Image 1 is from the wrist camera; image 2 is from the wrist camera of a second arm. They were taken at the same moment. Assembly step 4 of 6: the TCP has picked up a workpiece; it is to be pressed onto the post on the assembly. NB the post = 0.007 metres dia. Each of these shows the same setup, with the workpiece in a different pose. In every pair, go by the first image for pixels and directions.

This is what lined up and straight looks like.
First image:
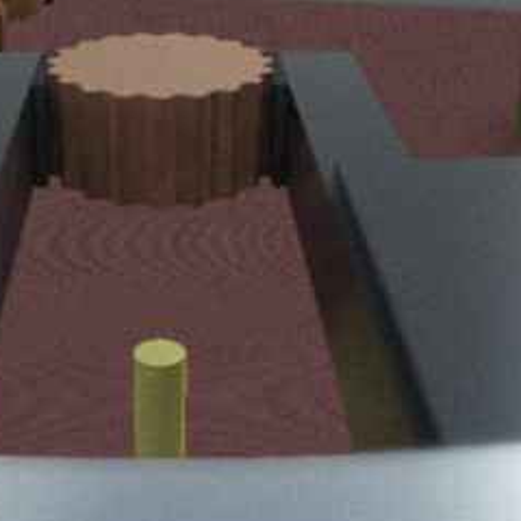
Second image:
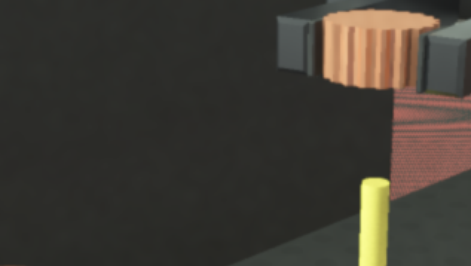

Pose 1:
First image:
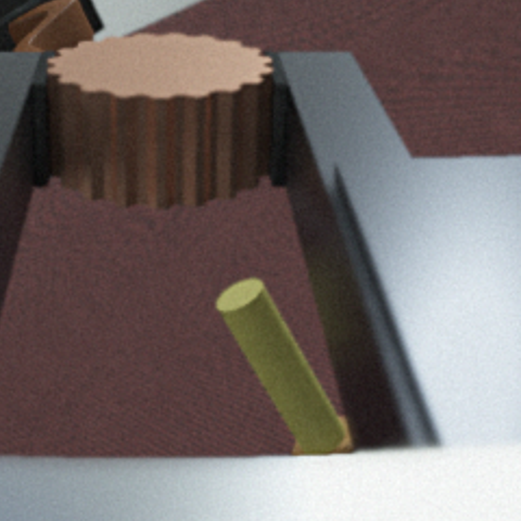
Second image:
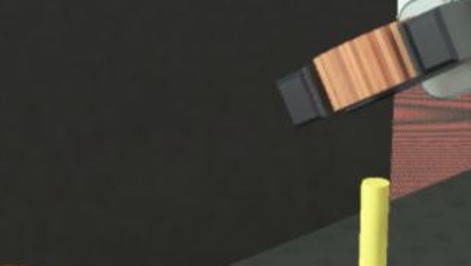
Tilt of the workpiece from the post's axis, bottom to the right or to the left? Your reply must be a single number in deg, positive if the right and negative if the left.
-28
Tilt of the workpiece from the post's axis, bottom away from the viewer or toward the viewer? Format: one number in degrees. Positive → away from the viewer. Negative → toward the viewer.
6
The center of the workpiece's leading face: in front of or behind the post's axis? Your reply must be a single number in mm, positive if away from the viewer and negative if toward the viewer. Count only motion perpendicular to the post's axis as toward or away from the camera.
-4.0
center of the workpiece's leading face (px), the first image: (159, 165)
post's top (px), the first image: (239, 294)

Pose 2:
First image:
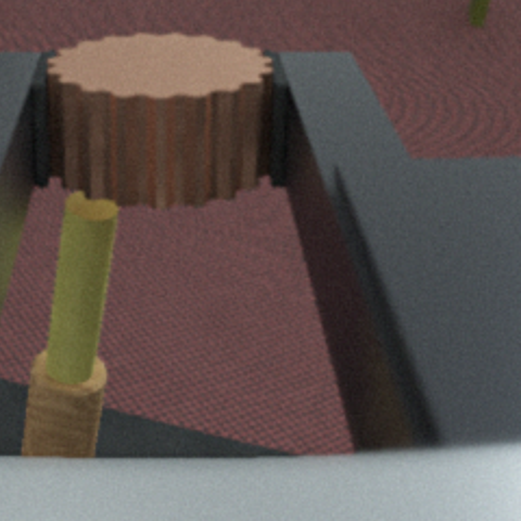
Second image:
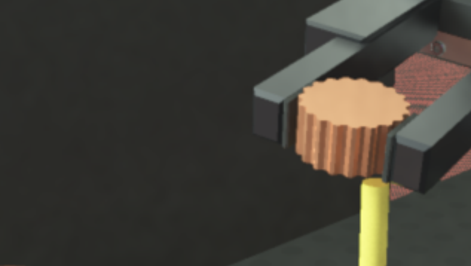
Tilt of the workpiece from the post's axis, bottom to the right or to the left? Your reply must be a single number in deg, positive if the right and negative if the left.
9
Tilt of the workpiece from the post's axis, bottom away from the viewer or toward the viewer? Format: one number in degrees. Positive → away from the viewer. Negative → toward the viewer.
-8
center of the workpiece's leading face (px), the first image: (159, 165)
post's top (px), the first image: (92, 205)

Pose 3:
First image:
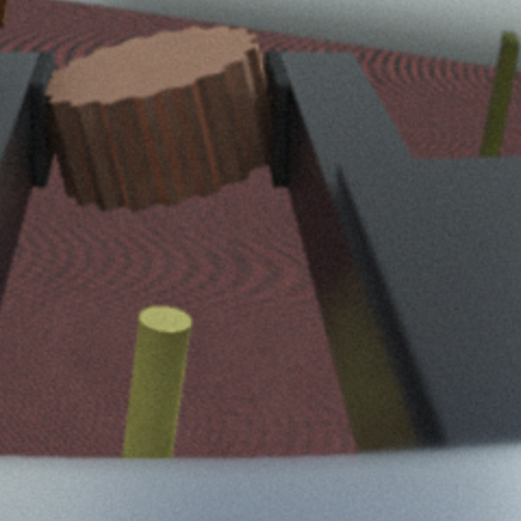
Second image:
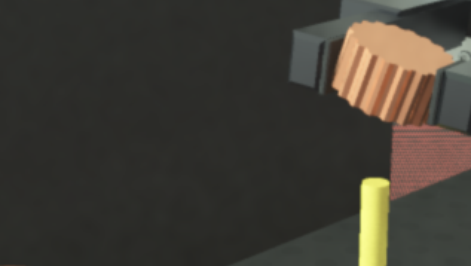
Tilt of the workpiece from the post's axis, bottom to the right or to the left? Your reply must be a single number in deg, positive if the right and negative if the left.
20
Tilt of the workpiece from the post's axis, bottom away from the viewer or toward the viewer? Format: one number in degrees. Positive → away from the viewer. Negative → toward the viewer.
1
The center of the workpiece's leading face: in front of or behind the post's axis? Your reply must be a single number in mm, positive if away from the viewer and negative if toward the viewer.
-0.2
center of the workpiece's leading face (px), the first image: (172, 163)
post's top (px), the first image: (165, 319)

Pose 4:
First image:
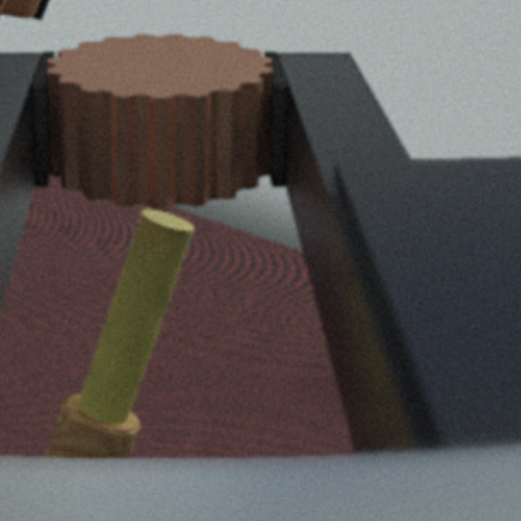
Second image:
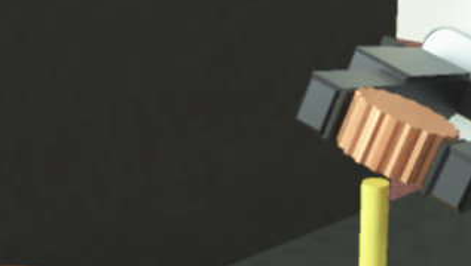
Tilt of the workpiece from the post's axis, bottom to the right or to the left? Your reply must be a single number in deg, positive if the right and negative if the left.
17
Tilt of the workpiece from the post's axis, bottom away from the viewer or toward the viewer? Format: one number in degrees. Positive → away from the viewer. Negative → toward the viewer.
12
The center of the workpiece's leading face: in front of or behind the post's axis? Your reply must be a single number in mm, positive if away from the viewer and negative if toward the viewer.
-0.3
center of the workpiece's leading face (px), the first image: (159, 165)
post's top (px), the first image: (168, 220)
